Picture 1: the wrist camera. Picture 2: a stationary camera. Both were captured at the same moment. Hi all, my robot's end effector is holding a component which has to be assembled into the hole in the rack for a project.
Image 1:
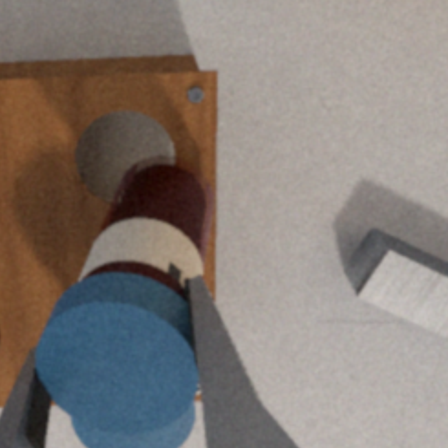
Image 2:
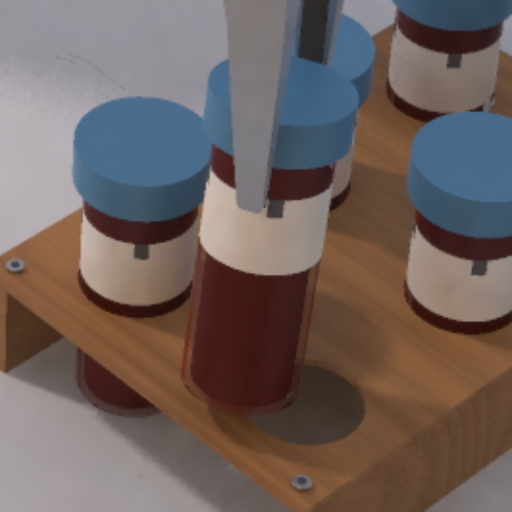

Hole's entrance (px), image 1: [124, 159]
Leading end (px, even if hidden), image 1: [165, 199]
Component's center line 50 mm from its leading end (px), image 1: [134, 305]
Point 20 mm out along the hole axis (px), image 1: [124, 187]
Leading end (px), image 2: [239, 384]
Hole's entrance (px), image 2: [304, 401]
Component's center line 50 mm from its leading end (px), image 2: [269, 181]
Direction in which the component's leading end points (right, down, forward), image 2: [-0.07, 0.90, 0.44]
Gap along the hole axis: 4.4 mm
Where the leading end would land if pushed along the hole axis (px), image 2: [238, 399]
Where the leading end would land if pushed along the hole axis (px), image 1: [164, 193]
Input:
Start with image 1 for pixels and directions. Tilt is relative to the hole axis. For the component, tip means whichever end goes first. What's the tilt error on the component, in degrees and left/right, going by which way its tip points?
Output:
10° right
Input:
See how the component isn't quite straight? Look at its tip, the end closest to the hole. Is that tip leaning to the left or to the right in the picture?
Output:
Right
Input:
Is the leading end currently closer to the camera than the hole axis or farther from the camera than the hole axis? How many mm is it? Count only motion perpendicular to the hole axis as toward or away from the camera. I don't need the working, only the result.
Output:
Farther, 9.9 mm
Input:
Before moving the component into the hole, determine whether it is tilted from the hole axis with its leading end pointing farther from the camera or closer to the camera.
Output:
Closer
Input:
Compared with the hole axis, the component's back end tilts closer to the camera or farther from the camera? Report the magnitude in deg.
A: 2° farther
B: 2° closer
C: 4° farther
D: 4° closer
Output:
C
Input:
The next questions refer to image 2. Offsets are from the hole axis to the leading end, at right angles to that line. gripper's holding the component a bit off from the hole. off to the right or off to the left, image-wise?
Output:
to the left
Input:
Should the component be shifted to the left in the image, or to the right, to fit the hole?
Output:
It should be shifted to the right.
